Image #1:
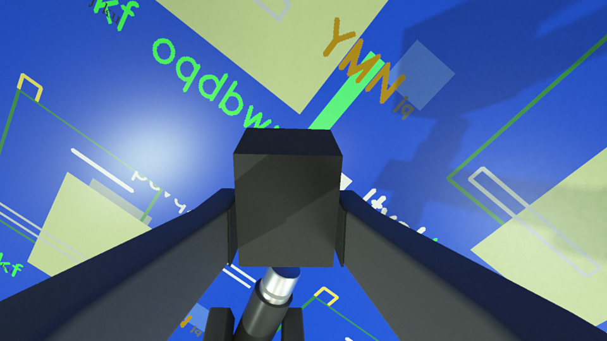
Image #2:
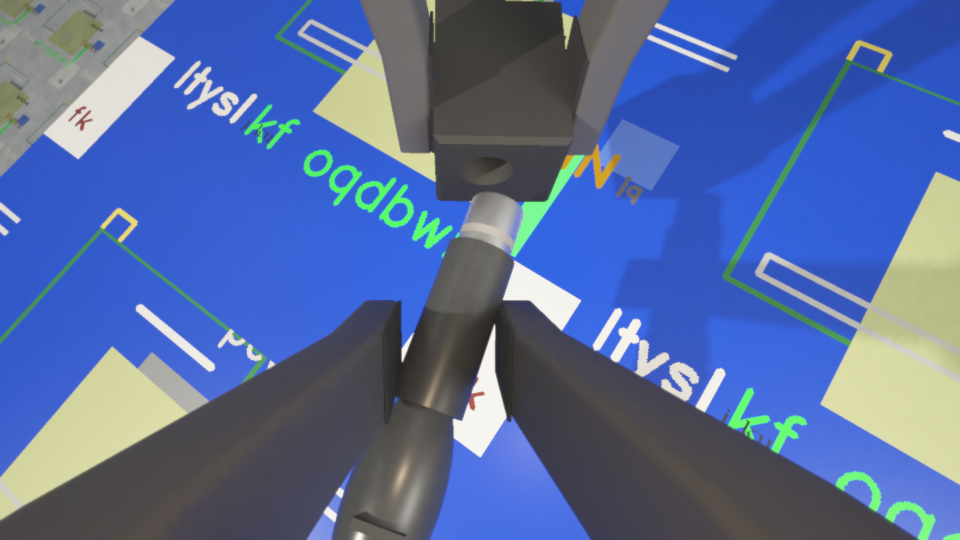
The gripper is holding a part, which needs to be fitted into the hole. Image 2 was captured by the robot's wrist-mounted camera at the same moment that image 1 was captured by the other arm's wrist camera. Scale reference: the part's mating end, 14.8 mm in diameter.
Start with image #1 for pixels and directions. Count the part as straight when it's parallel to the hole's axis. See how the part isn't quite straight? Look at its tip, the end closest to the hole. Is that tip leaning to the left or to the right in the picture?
Right
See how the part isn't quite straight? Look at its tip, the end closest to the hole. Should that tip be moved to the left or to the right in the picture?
Left
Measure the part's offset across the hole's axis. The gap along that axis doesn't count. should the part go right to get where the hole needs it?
no
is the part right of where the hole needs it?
yes
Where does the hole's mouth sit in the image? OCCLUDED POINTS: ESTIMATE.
(278, 246)
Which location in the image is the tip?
(285, 266)
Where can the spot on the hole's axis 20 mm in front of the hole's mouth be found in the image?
(278, 283)
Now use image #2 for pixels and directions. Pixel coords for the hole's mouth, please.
(486, 171)
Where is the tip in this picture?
(498, 206)
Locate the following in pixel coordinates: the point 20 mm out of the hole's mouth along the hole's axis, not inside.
(488, 237)
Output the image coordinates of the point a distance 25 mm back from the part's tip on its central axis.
(469, 288)
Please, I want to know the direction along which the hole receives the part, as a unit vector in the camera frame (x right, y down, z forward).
[-0.02, -0.95, 0.32]
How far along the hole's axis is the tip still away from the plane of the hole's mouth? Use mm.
10.8 mm
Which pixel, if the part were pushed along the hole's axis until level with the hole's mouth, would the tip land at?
(497, 171)
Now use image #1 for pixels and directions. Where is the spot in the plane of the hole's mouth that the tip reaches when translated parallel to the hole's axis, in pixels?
(285, 246)
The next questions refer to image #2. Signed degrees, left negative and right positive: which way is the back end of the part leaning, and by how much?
-20°
